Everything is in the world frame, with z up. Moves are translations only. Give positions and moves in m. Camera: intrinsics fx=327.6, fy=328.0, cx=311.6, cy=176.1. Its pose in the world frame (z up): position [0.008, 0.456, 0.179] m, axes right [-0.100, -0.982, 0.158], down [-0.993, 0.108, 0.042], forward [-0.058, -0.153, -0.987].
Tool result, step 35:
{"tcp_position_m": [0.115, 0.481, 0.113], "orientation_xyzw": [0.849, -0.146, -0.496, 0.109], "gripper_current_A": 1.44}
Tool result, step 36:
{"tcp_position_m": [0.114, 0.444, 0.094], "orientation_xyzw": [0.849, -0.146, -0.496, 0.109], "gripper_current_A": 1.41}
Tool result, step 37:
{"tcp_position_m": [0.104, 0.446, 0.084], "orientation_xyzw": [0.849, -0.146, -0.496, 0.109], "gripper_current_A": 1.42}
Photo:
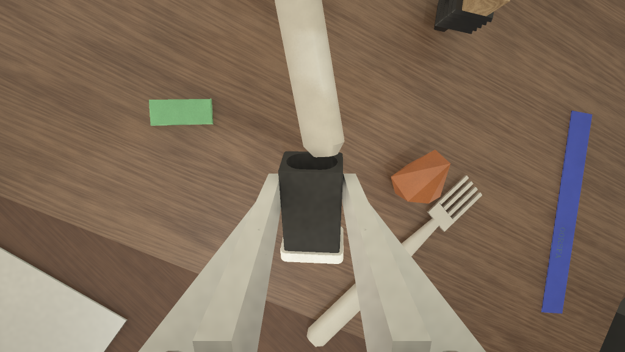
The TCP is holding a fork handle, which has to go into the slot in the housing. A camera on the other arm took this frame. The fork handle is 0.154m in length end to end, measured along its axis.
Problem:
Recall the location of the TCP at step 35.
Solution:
[0.115, 0.481, 0.113]
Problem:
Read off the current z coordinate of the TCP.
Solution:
0.084 m
